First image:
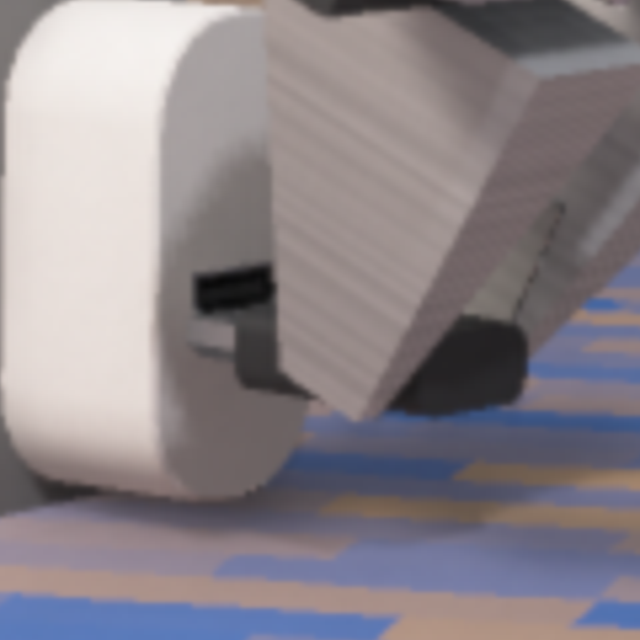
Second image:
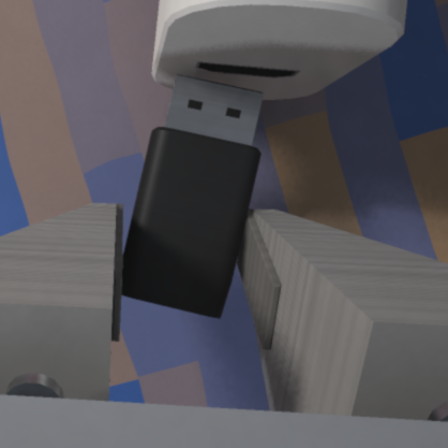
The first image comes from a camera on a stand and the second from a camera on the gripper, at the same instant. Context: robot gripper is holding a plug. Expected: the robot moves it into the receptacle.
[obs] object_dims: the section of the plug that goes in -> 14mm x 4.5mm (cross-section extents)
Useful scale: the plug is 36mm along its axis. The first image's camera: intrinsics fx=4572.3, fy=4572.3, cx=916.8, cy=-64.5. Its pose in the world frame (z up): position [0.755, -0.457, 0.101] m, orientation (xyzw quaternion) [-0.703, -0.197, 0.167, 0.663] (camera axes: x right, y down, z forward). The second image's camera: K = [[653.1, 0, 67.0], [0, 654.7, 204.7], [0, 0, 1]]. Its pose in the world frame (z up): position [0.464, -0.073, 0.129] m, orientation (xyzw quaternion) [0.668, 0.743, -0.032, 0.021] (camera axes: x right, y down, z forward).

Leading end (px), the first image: [230, 330]
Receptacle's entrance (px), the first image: [236, 292]
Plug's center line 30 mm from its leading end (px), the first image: [430, 363]
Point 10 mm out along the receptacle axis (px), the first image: [308, 300]
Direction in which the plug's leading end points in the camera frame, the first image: [-0.80, -0.06, 0.60]
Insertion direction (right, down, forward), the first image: [-0.87, -0.06, 0.50]
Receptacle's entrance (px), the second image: [245, 70]
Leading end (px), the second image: [218, 85]
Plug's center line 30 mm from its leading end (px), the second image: [176, 265]
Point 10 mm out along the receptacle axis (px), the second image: [238, 134]
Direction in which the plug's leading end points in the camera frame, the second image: [0.22, -0.97, 0.00]
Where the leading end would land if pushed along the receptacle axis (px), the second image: [219, 73]
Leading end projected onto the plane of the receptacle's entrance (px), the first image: [216, 329]
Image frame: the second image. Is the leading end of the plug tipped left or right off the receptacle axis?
Right
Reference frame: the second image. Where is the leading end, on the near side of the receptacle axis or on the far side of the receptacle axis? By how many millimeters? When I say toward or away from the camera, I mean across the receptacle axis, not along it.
Far side, 3.2 mm
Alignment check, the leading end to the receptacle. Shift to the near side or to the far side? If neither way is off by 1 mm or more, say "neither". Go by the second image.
Near side
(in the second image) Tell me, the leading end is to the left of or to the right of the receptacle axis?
Left
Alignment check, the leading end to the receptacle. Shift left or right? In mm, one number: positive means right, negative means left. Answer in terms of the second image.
+3.9
